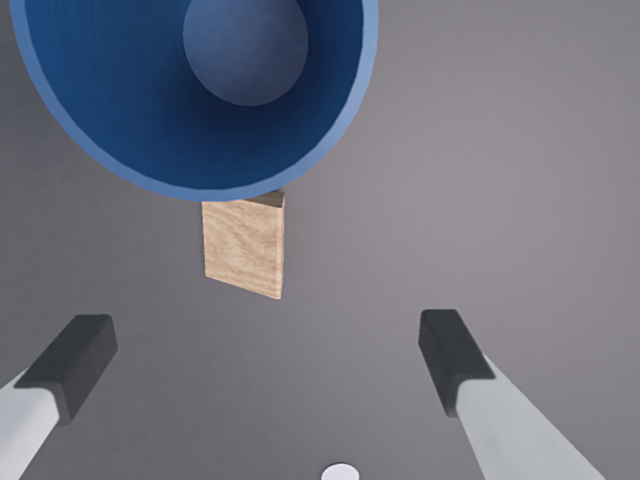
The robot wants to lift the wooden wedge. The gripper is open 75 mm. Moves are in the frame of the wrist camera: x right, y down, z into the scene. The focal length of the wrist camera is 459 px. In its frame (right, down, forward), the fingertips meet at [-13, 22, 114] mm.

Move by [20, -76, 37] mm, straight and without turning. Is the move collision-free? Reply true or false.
false

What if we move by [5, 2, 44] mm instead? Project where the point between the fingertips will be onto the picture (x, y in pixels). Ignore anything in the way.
[298, 310]

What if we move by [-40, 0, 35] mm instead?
[156, 309]
